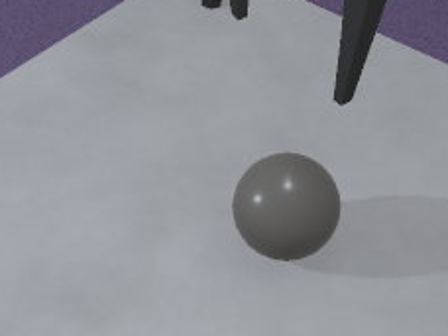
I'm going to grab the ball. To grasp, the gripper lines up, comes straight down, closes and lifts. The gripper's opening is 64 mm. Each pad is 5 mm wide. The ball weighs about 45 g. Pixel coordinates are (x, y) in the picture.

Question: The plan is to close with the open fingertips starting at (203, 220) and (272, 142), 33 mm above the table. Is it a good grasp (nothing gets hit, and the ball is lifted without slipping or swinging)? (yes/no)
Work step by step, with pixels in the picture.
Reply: Way in: clear.
The fingers overlap it by 6 mm from their tips.
They meet a corner or a slope.
That's too steep for friction to hold.
Answer: no
